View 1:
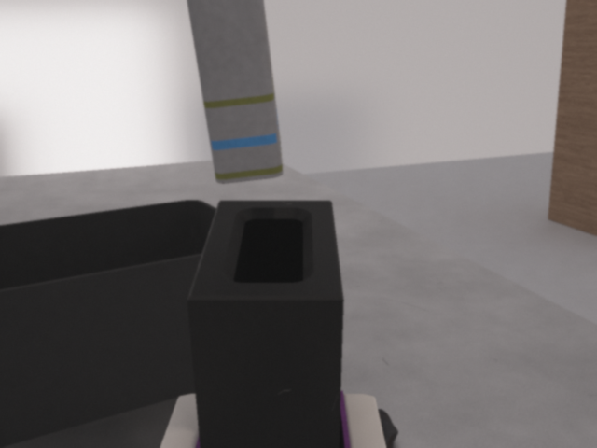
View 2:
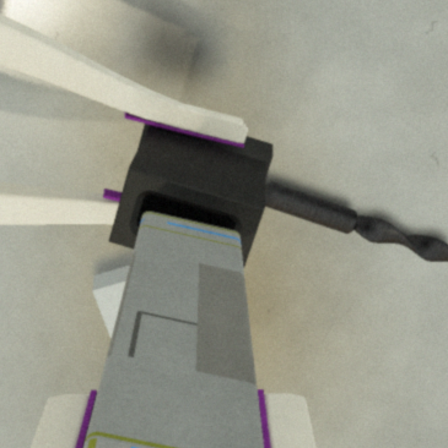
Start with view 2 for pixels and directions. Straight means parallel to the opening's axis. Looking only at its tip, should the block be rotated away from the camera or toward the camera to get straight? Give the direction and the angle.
Toward the camera, 6°
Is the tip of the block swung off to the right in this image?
No.
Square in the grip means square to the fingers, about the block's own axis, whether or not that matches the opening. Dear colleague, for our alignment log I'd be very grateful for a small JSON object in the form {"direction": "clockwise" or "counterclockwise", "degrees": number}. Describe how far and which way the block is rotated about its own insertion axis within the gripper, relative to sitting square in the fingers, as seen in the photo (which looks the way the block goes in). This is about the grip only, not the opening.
{"direction": "clockwise", "degrees": 14}
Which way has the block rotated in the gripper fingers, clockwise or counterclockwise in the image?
Clockwise
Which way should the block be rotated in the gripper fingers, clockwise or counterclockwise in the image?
Counterclockwise
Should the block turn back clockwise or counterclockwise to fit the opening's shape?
clockwise
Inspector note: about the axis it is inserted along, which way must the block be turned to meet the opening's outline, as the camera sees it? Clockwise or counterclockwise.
clockwise
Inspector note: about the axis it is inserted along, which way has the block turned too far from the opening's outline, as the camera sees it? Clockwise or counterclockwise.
counterclockwise
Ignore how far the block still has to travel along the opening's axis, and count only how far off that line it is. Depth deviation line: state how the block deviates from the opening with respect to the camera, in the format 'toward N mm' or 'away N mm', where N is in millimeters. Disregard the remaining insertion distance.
toward 2.5 mm
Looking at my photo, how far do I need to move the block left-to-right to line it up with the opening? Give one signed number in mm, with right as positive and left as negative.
-1.3 mm
